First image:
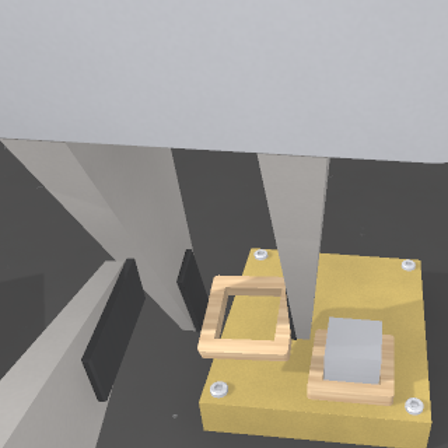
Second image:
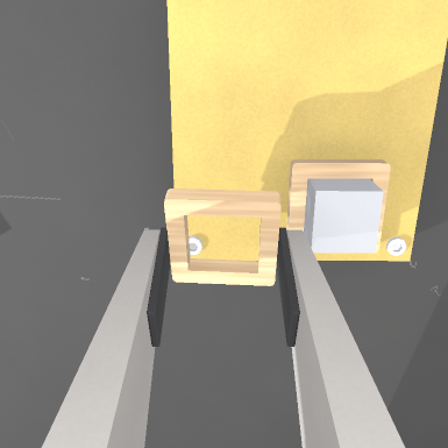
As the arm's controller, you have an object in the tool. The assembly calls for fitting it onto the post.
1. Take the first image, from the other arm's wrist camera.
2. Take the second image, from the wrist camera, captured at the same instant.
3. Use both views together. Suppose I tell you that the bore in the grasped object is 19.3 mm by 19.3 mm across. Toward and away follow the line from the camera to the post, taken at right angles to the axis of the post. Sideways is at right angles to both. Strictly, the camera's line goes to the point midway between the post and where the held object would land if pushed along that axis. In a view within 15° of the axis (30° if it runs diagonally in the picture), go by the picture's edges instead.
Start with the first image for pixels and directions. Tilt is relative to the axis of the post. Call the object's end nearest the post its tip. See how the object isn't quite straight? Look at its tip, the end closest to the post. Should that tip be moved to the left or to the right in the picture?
Left

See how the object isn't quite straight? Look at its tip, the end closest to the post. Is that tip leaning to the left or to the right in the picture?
Right

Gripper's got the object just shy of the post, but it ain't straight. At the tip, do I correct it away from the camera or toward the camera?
Toward

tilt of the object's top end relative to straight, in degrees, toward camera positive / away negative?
+17°

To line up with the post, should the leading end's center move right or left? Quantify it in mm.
Right, 34.0 mm

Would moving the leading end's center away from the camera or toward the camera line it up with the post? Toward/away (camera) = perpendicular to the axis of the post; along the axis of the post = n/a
Toward

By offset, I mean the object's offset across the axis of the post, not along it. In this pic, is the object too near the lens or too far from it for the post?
Too far

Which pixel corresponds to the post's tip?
(354, 337)

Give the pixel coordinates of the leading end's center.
(251, 320)

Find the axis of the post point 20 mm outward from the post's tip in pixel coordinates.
(357, 292)

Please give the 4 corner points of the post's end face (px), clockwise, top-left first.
(329, 317), (382, 321), (381, 360), (324, 355)

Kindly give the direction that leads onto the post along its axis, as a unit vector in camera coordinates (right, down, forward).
[-0.02, 0.79, 0.61]

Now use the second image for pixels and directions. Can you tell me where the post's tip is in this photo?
(346, 222)

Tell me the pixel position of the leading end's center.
(224, 233)

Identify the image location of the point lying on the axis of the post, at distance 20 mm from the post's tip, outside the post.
(366, 252)

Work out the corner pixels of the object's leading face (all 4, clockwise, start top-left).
(166, 187), (281, 190), (274, 273), (175, 269)

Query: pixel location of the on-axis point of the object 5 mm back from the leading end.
(222, 245)

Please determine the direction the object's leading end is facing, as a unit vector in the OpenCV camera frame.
[0.07, -0.64, 0.77]

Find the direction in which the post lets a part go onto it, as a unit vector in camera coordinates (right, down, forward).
[0.00, -0.37, 0.93]

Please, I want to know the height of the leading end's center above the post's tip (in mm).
5.3 mm

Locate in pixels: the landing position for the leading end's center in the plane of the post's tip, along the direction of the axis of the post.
(223, 226)

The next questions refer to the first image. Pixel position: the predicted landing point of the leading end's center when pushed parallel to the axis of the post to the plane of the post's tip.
(252, 332)
